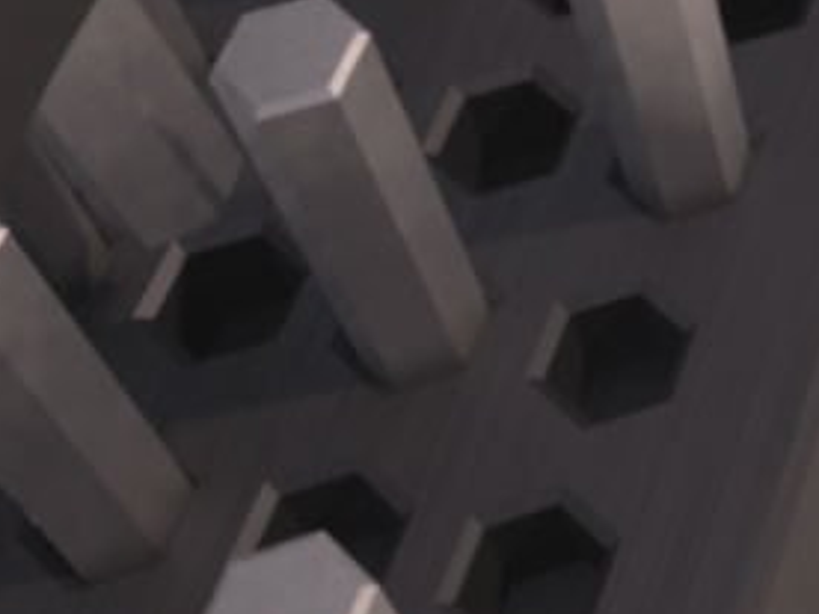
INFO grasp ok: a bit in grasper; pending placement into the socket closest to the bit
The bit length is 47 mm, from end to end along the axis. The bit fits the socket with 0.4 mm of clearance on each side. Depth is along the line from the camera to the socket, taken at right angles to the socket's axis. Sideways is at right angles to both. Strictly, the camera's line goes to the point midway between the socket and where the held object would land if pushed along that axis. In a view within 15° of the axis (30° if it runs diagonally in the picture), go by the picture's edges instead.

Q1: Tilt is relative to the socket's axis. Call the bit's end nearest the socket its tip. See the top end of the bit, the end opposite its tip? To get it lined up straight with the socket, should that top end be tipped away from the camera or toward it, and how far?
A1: Toward the camera, 4.1 degrees.
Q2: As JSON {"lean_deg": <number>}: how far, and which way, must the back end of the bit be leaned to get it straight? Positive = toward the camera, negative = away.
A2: {"lean_deg": 4.1}
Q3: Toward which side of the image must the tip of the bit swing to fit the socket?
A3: Left
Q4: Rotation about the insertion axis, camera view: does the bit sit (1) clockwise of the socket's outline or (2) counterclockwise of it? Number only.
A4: 2
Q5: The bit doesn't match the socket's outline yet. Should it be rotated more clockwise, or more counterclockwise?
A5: It should be rotated more clockwise.
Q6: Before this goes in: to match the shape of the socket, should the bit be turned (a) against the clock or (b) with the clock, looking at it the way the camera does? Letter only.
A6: b
